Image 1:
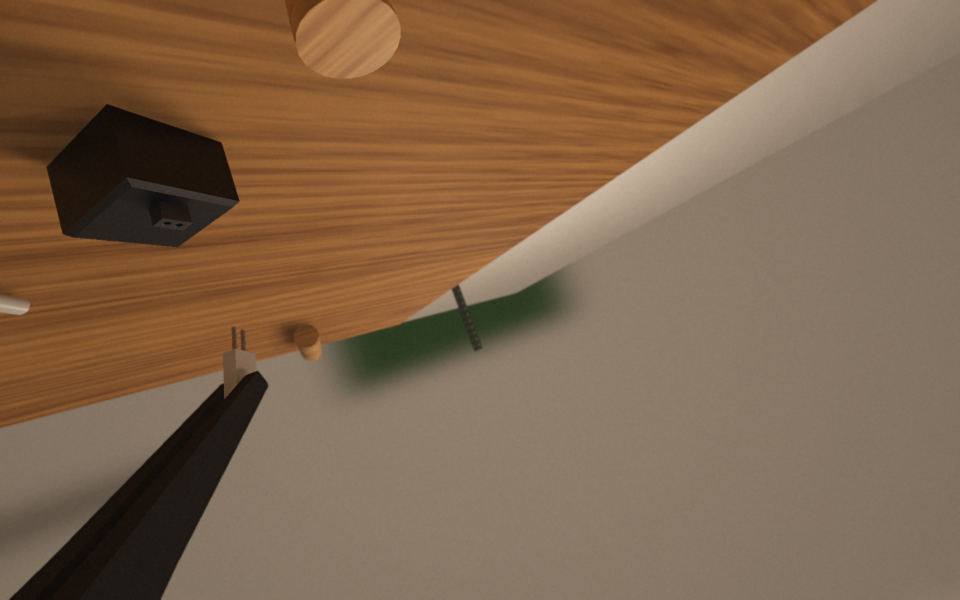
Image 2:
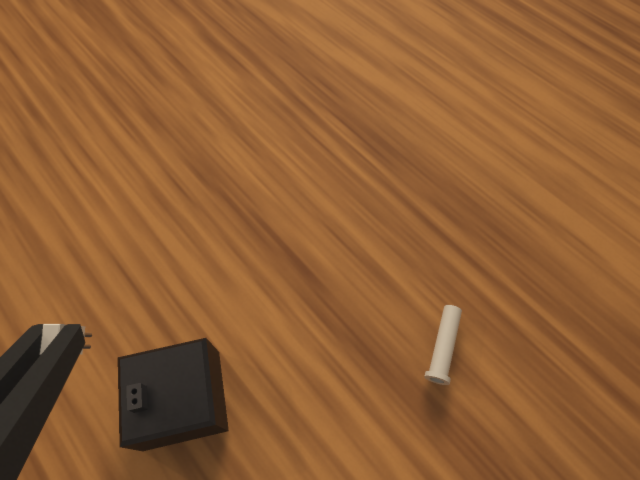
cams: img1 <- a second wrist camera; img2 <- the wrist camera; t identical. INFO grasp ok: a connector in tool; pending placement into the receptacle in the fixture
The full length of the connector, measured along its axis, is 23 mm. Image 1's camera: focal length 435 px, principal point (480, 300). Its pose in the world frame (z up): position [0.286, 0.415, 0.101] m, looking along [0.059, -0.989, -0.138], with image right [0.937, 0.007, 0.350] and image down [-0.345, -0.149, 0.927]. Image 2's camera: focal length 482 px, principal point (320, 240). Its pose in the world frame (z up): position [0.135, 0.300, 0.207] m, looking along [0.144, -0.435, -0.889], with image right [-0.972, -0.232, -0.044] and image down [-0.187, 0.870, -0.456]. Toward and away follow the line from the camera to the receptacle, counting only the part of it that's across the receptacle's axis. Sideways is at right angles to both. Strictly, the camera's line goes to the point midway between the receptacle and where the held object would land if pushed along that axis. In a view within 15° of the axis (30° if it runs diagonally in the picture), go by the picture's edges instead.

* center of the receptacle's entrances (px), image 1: (173, 224)
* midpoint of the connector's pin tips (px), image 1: (238, 328)
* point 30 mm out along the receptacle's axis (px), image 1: (199, 317)
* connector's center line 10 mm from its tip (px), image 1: (239, 358)
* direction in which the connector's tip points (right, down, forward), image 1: [-0.25, -0.90, 0.37]
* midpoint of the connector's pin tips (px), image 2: (89, 340)
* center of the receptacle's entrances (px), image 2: (134, 396)
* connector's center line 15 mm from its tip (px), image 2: (64, 339)
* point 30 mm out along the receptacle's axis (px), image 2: (96, 379)
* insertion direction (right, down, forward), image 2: [0.04, 0.46, 0.89]
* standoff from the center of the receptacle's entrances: 34.4 mm
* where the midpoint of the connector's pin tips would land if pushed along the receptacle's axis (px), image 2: (132, 366)
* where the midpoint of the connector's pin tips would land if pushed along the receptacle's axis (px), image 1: (209, 229)
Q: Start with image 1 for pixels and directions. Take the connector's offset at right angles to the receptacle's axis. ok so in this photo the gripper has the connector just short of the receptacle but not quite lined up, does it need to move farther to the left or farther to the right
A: farther to the left
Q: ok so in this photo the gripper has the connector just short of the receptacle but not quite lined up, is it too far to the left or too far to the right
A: too far to the right
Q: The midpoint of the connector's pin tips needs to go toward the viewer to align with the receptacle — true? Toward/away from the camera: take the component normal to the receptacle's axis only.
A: yes
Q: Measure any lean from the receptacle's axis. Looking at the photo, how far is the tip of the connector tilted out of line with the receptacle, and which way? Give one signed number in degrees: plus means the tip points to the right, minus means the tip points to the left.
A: 11°
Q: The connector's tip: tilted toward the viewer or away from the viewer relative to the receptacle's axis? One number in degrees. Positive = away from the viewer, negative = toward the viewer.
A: +9
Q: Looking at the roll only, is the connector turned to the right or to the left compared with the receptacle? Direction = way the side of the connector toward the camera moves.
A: right
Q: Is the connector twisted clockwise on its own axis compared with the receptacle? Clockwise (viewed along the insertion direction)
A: yes
